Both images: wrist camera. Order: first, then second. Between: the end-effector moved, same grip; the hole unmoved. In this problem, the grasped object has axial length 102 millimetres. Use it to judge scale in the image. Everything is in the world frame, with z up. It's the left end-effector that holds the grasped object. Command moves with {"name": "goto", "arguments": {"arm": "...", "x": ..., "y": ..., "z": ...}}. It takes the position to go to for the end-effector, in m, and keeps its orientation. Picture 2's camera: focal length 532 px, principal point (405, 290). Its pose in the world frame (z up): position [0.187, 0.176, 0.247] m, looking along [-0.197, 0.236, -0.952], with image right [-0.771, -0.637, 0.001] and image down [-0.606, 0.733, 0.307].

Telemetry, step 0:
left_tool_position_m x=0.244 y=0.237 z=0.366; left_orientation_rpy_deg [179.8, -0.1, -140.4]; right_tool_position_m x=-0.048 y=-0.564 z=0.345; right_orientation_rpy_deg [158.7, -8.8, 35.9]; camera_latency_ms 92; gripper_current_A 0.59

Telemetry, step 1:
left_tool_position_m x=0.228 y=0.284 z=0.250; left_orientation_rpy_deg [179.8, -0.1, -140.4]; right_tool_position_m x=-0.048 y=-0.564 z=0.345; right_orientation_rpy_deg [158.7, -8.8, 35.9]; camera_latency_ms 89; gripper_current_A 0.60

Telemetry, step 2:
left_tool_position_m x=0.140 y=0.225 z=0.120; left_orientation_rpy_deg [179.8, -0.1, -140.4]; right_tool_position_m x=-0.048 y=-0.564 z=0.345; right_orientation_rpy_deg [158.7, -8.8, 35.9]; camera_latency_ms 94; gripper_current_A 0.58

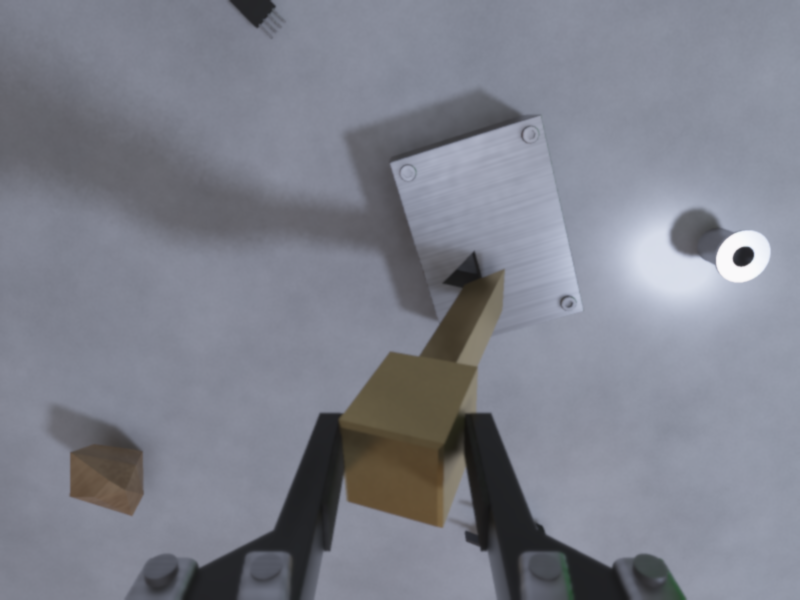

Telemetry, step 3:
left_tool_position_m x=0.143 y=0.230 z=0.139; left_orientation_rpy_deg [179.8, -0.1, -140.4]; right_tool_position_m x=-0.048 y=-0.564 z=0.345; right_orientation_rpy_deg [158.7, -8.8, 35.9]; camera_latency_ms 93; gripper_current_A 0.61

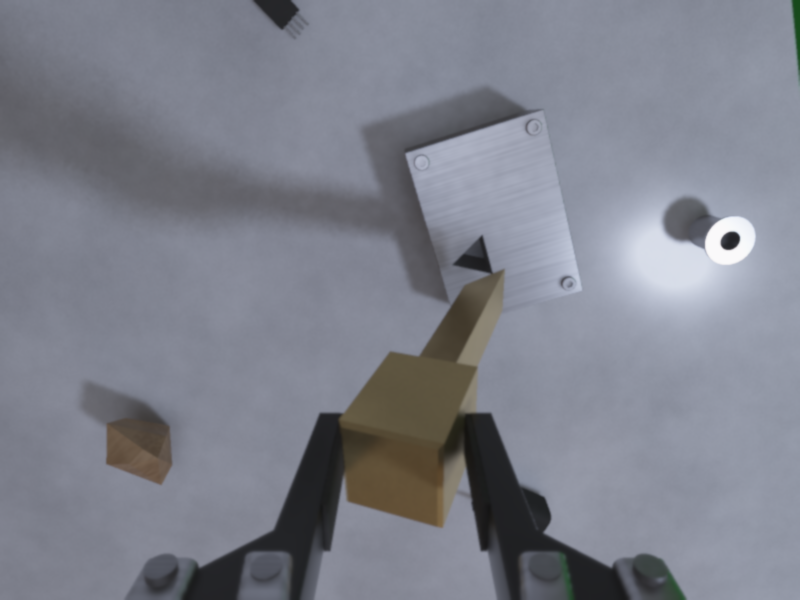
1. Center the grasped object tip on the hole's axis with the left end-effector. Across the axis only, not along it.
{"name": "goto", "arguments": {"arm": "left", "x": 0.148, "y": 0.228, "z": 0.139}}
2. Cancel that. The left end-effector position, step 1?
x=0.228 y=0.284 z=0.250
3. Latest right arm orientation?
[158.7, -8.8, 35.9]
